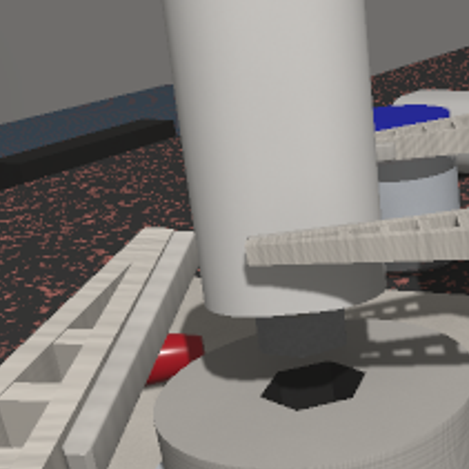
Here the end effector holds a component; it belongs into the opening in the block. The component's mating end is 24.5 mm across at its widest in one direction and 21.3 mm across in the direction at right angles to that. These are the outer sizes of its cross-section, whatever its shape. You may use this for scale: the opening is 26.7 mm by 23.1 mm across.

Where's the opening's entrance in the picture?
(313, 384)
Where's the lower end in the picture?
(304, 341)
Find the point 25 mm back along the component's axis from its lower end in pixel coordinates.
(293, 244)
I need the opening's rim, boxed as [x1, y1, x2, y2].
[261, 361, 364, 409]
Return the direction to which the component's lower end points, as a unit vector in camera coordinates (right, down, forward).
[0.05, 0.95, 0.31]
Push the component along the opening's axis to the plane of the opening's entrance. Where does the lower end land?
(307, 367)
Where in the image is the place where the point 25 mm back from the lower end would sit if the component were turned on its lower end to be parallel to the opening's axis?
(290, 247)
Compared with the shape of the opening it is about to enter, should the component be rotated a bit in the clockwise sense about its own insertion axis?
Yes
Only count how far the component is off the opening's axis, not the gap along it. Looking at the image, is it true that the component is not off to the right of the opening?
Yes
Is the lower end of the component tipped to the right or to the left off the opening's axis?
left
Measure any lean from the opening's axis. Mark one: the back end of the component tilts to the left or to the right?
right
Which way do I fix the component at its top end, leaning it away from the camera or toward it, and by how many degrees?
Toward the camera, 4.3°
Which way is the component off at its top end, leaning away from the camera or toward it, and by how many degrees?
Away from the camera, 4.3°
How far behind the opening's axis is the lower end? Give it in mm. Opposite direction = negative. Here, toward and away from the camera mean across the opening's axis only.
10.1
